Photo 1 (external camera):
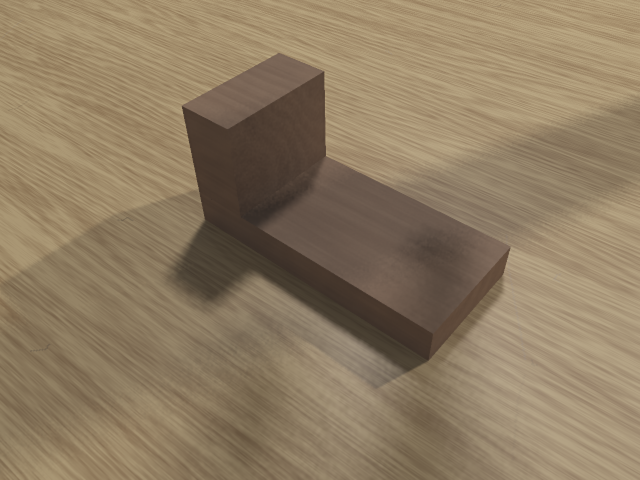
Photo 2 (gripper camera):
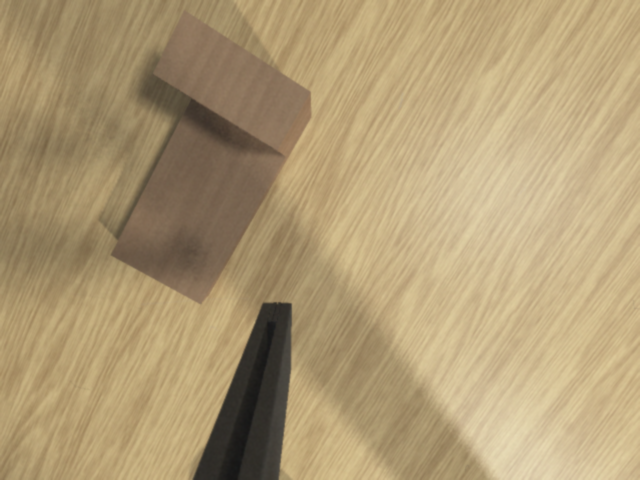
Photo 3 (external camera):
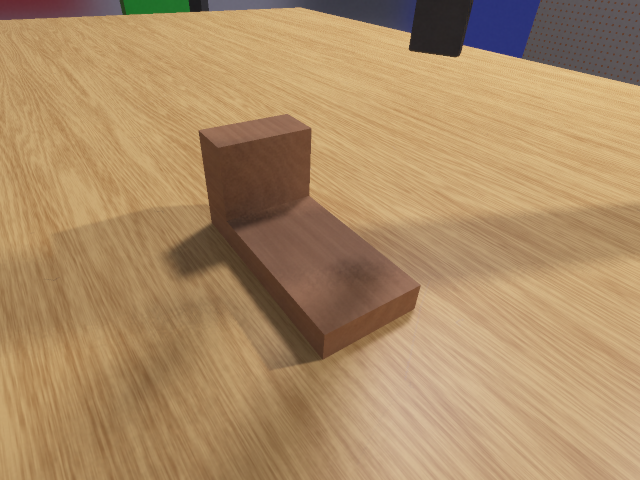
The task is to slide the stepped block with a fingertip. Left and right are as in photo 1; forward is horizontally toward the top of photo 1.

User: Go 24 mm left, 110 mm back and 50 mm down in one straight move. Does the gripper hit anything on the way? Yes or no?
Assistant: No
